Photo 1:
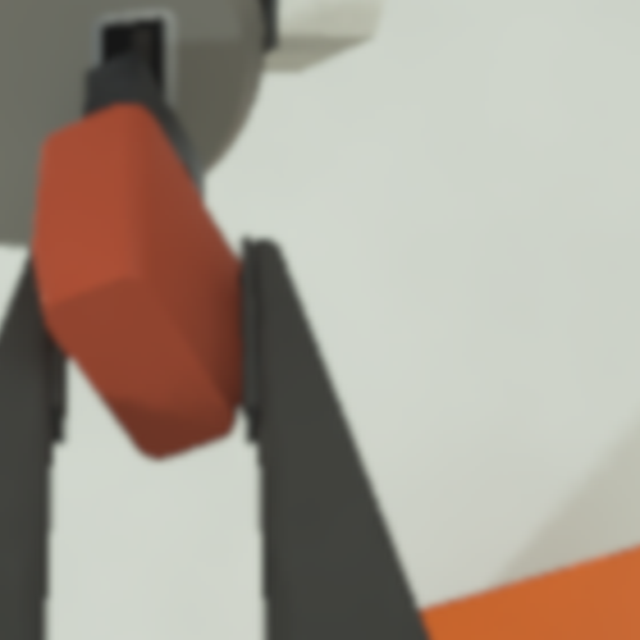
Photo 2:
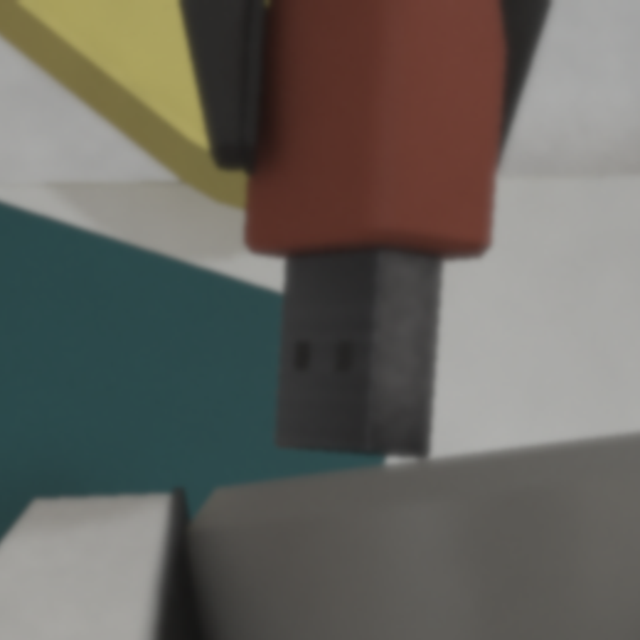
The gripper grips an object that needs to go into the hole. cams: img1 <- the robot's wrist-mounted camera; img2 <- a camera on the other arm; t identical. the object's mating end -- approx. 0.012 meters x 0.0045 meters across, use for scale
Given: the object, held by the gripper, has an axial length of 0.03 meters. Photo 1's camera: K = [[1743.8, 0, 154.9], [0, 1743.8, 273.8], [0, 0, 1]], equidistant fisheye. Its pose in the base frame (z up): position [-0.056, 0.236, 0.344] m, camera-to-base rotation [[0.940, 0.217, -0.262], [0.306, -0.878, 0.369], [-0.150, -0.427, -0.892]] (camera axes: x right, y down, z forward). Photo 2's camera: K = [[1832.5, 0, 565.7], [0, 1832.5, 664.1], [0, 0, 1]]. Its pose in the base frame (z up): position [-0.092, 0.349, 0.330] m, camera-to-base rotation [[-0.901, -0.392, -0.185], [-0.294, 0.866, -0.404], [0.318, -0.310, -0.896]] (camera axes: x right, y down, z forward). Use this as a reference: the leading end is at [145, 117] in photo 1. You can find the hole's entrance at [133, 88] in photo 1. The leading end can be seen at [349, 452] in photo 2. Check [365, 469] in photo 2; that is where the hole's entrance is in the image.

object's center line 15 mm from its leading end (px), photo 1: [144, 234]
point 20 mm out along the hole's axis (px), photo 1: [190, 249]
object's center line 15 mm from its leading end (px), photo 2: [365, 204]
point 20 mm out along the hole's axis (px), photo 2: [316, 134]
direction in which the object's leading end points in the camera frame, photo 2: [-0.08, 0.99, 0.11]
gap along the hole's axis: 1.2 mm
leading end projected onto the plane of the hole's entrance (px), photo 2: [352, 471]
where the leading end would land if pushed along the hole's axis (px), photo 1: [142, 108]
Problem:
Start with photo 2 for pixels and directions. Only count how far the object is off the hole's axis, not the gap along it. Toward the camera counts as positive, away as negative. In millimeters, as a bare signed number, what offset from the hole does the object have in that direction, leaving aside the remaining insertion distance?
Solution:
-2.0
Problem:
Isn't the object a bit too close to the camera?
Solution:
No
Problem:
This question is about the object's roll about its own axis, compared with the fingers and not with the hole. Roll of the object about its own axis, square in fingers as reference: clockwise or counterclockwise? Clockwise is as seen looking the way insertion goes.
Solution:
counterclockwise
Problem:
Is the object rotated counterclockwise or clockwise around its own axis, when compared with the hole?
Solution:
counterclockwise
